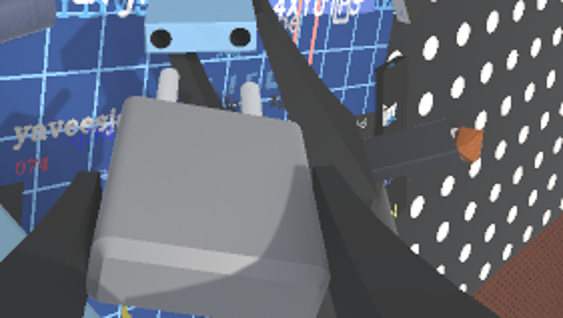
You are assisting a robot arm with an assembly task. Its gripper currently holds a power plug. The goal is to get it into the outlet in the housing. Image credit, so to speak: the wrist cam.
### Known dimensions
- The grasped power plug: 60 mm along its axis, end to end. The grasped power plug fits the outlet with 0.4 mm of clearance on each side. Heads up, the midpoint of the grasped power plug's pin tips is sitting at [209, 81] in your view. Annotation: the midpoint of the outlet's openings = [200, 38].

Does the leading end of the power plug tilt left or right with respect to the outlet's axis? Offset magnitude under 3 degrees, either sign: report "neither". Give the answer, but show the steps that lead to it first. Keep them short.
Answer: Leading end at [209, 81]
50 mm back along its center line: [208, 243]
If it were straight, that would be at [214, 225]
The difference has a component of 6.9 px left
At about 6.14 px/mm, that's 6.9 / 6.14 = 1.1 mm
Its rear end leans asin(1.1 / 50) = 1° that way, so its leading end points right
Answer: neither

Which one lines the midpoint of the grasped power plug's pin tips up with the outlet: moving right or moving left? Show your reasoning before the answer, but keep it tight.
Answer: Leading end at [209, 81], outlet at [200, 38]
Gap along the axis ≈ 8.4 mm
Pushed straight in, it lands at [209, 65]
Its miss has a component of 8.3 px right
Scale that way ≈ 4.13 px/mm
Offset = 8.3 / 4.13 = 2.0 mm
Answer: left

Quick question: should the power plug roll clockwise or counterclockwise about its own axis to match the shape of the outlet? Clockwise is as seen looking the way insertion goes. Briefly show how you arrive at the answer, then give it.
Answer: Across its leading end, its midline runs from [160, 73] to [258, 90]
Matched to the outlet, that would run from [160, 82] to [259, 81]
So it's rolled about 12° clockwise
Answer: counterclockwise

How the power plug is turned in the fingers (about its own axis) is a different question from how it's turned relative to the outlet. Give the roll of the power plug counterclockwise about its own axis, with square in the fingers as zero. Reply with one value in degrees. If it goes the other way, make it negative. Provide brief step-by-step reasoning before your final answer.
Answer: Across its leading end, its midline runs from [160, 73] to [258, 90]
Square in the fingers, that would run from [160, 82] to [259, 81]
So it's rolled about 12° clockwise
Answer: -12

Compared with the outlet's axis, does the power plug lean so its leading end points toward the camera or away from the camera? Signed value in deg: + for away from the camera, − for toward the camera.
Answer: -4

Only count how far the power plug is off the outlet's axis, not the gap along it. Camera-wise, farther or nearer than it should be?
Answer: Farther

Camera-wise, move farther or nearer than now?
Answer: Nearer

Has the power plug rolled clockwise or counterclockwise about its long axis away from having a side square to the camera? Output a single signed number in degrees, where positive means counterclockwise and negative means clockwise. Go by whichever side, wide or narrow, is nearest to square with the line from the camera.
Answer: -11
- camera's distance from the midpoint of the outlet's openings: 15.7 cm
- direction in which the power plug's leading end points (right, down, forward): [-0.01, -0.45, 0.89]
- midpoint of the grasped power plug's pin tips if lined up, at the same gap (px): [200, 53]
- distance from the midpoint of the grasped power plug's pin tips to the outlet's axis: 7.7 mm
